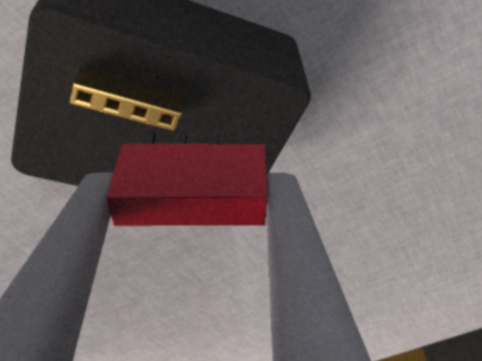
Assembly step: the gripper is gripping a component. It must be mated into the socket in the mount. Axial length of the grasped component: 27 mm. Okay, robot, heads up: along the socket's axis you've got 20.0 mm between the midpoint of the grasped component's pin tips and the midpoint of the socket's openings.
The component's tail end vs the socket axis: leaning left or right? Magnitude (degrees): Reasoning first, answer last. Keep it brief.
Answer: Leading end at (197, 133)
20 mm back along its center line: (191, 188)
If it were straight, that would be at (196, 190)
The difference has a component of 5.2 px left
At about 4.51 px/mm, that's 5.2 / 4.51 = 1.2 mm
Its tail end leans asin(1.2 / 20) = 3° that way, so its leading end points right
=> Left, 3°
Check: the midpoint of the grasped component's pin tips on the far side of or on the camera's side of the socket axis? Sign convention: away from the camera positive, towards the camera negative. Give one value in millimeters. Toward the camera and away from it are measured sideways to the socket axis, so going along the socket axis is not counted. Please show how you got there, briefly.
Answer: Leading end at (197, 133), socket at (126, 109)
Gap along the axis ≈ 20.0 mm
Pushed straight in, it lands at (199, 89)
Its miss has a component of 30.3 px towards the camera
Scale that way ≈ 2.82 px/mm
Offset = 30.3 / 2.82 = 10.7 mm
=> -10.7
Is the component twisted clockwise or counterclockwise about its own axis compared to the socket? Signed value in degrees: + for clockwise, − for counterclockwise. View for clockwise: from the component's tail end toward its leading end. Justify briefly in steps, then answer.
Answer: Across its leading end, its midline runs from (145, 133) to (249, 133)
Matched to the socket, that would run from (147, 117) to (246, 148)
So it's rolled about 22° counterclockwise
=> -22
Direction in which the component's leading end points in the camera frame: [-0.02, -0.63, 0.77]
